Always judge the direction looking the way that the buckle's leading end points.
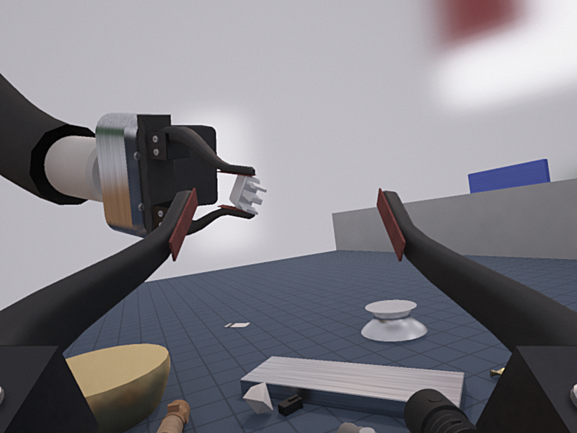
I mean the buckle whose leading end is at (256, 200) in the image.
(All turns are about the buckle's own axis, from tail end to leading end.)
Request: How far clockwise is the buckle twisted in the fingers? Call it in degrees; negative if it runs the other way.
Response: -21

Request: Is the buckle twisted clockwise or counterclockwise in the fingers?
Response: counterclockwise
